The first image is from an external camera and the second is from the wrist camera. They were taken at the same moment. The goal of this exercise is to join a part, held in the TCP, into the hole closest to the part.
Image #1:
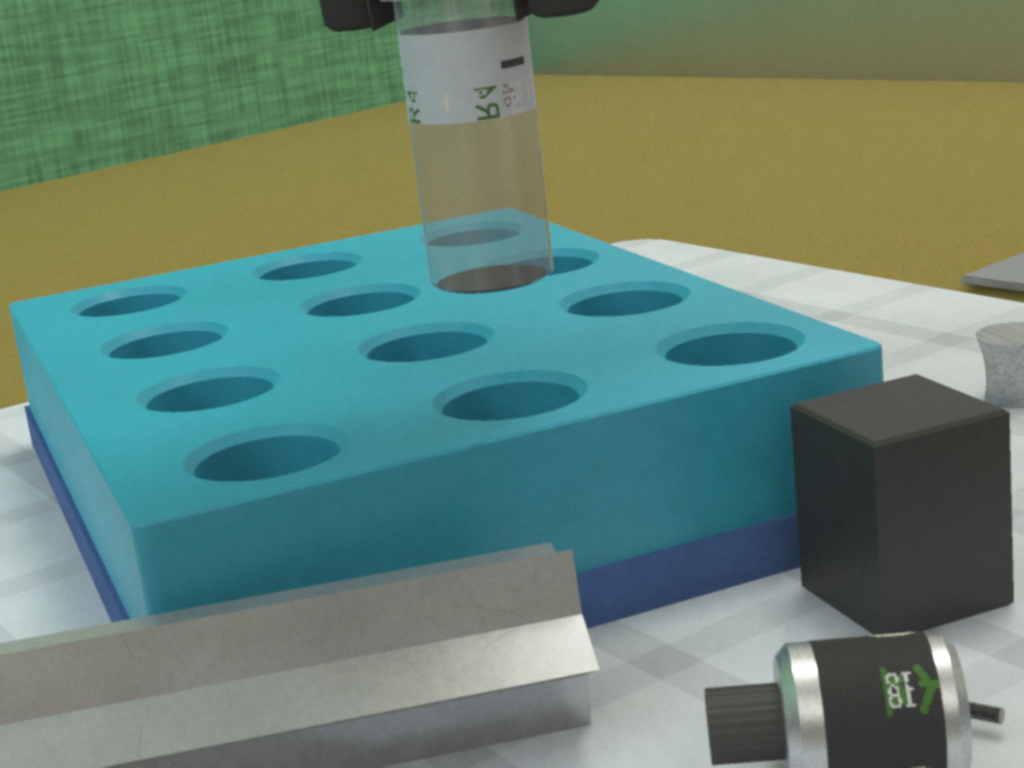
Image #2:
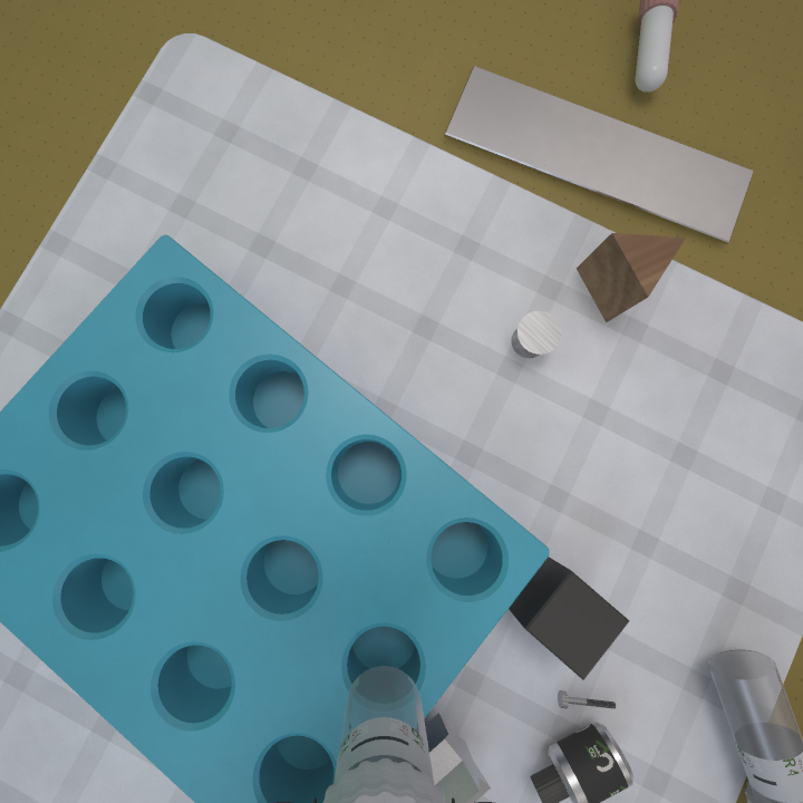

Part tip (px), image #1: (492, 278)
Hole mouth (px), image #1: (509, 394)
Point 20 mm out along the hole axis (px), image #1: (499, 303)
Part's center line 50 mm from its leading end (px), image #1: (463, 33)
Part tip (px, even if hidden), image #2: (383, 704)
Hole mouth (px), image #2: (383, 666)
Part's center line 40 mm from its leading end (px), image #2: (384, 780)
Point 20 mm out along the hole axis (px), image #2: (383, 690)
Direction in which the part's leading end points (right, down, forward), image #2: [0.00, 0.11, 0.99]
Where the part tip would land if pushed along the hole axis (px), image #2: (383, 671)
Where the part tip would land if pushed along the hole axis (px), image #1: (506, 397)
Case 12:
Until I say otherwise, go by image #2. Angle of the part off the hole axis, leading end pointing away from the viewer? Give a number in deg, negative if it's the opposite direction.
0
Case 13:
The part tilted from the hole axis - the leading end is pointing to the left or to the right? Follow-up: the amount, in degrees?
0°
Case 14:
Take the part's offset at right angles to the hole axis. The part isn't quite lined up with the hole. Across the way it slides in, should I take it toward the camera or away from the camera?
toward
